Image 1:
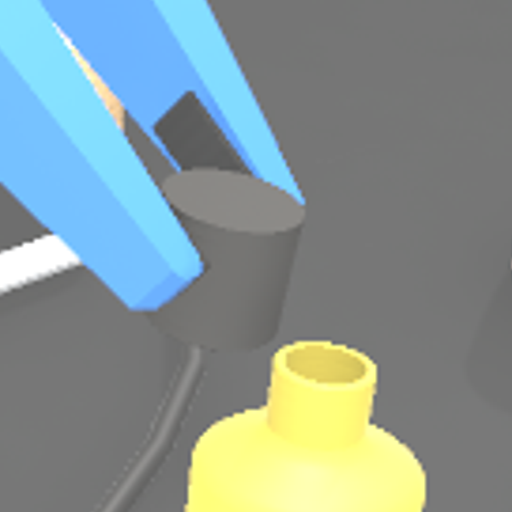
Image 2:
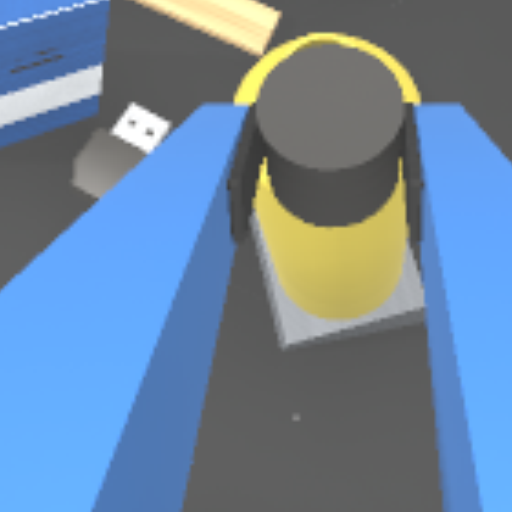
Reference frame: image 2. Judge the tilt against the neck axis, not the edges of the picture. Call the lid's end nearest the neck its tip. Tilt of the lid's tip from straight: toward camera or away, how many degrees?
Toward, 6°
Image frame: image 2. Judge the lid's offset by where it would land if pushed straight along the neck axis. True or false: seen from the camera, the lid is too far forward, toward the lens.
True
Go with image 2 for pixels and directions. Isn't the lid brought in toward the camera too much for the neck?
Yes
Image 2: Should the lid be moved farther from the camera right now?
Yes
